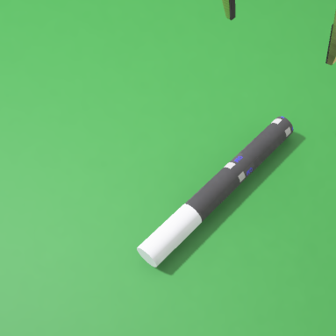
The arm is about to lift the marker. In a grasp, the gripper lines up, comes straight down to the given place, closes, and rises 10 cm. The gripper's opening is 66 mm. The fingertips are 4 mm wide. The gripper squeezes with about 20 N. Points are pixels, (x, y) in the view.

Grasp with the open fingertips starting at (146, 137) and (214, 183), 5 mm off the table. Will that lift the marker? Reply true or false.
false
